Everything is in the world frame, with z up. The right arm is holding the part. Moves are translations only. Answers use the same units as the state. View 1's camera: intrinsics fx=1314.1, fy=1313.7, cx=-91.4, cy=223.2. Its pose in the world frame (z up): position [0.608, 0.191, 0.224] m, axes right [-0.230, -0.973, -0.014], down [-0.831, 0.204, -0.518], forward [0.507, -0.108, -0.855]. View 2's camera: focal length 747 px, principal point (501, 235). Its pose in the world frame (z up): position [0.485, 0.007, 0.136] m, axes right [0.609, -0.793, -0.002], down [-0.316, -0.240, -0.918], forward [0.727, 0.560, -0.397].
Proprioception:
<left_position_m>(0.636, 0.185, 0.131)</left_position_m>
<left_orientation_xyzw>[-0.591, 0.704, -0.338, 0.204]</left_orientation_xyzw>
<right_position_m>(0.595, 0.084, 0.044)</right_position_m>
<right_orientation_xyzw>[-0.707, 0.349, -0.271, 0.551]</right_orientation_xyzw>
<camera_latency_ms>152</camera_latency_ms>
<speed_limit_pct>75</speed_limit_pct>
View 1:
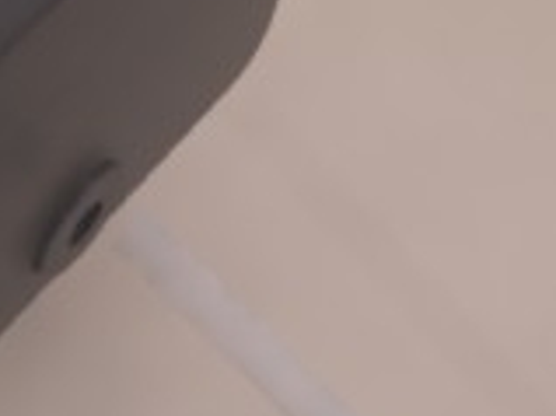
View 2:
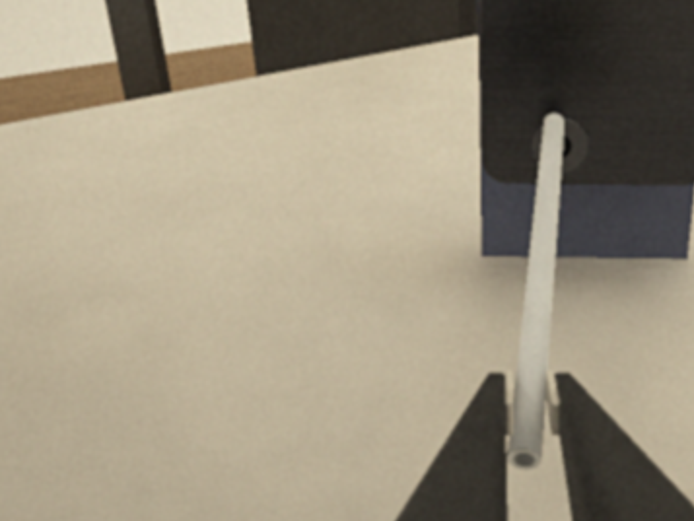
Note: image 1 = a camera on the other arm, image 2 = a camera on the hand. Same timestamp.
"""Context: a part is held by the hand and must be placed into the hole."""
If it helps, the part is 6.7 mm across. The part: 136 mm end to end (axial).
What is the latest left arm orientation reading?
[-0.591, 0.704, -0.338, 0.204]
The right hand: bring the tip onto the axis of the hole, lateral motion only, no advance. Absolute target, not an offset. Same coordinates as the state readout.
(0.597, 0.082, 0.033)
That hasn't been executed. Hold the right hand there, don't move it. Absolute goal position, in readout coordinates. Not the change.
(0.595, 0.084, 0.044)
